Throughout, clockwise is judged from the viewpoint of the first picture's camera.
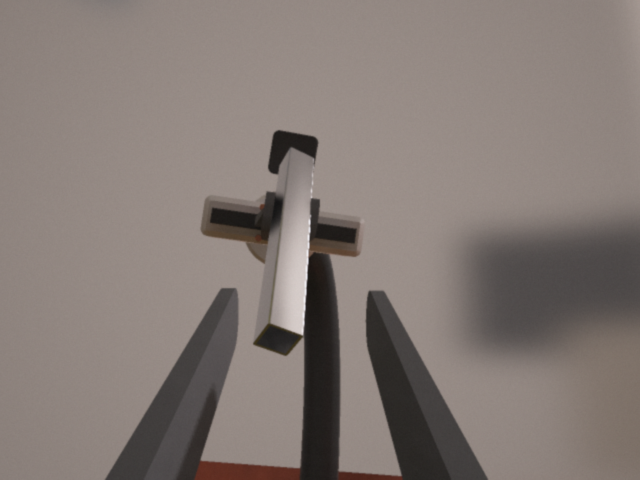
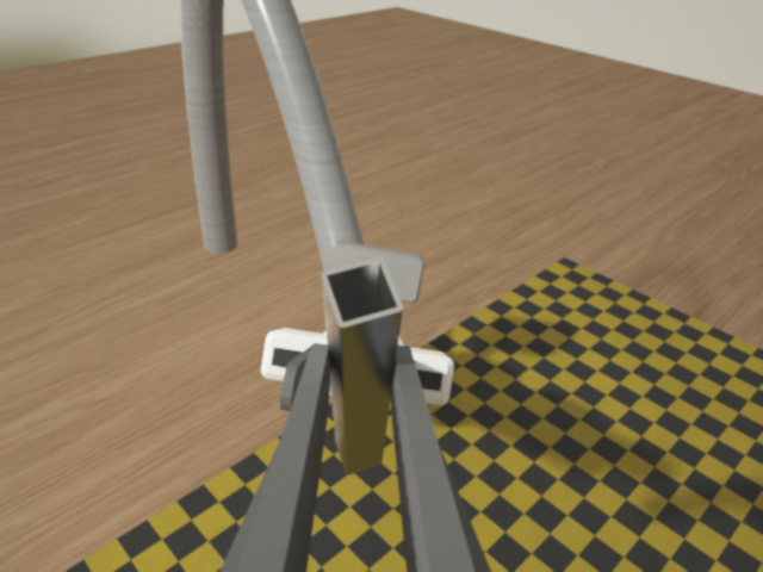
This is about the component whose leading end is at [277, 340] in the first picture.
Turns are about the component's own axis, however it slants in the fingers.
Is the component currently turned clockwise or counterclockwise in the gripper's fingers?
clockwise
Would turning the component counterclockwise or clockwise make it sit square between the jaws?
counterclockwise
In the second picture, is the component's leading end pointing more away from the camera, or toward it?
away
